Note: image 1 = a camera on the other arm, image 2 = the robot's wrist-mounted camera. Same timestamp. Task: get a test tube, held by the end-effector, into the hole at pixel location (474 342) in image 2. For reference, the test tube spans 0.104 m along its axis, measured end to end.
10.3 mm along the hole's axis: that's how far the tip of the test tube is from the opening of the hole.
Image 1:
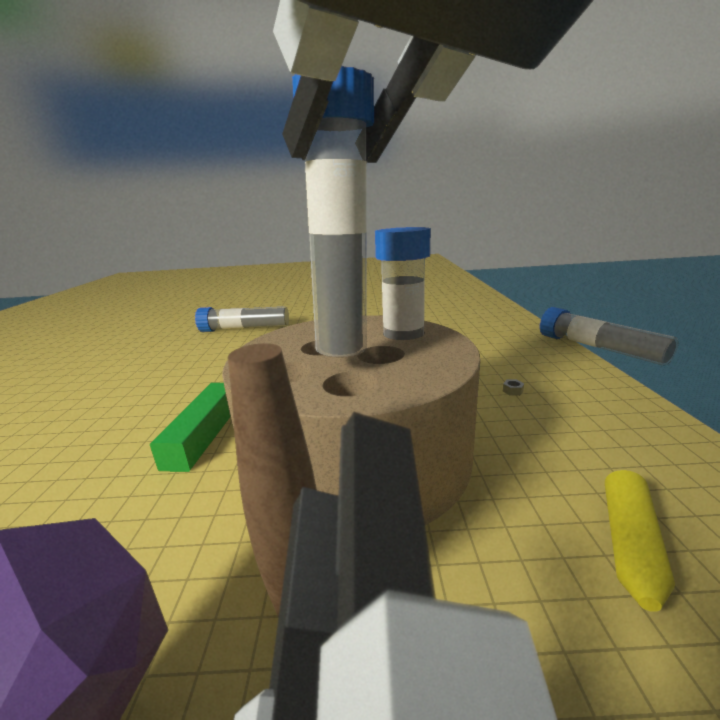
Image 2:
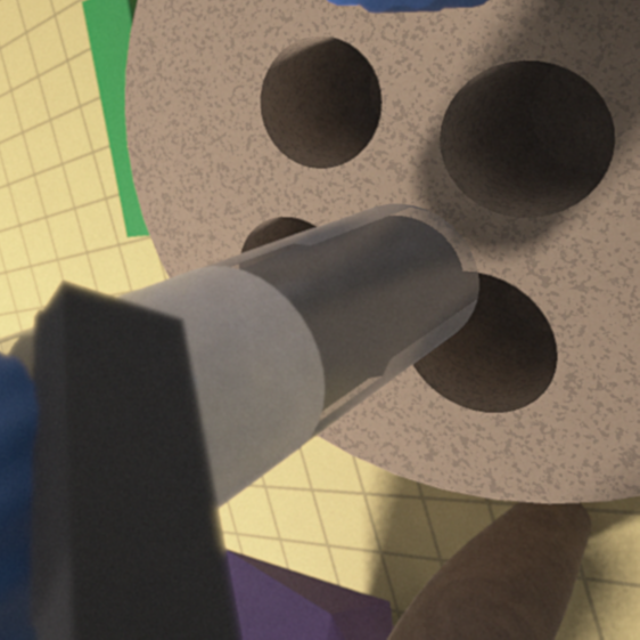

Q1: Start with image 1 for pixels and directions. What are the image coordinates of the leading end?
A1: x=341, y=349
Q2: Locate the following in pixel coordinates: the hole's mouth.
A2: x=350, y=383
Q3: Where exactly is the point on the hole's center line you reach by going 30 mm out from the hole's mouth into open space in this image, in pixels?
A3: x=345, y=317
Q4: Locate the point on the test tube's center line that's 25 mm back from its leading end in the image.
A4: x=339, y=295
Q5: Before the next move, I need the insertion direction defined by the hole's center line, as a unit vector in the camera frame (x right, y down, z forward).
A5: [0.06, 0.92, 0.39]
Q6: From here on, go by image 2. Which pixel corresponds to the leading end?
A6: x=402, y=274
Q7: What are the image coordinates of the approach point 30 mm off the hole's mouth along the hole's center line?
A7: x=395, y=403
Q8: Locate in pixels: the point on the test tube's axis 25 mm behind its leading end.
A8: x=332, y=310
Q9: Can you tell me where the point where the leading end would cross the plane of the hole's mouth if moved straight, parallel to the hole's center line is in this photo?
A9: x=429, y=260
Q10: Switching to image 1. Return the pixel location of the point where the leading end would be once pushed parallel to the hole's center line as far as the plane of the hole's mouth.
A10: x=342, y=369
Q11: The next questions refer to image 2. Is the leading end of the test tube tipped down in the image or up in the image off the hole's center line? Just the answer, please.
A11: Down
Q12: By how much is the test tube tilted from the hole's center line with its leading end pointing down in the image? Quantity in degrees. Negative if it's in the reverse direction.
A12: 2
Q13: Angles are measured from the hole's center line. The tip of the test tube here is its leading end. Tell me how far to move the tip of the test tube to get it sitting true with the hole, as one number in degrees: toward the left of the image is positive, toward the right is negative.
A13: -2°
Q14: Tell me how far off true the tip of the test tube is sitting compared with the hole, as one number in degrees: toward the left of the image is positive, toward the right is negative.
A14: 2°
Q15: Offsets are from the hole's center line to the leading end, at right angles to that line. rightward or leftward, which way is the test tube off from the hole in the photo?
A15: leftward
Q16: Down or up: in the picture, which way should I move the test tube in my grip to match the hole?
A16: down
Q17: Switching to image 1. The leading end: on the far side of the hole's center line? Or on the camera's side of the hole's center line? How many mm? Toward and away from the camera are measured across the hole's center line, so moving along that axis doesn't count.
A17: 14.9 mm to the far side
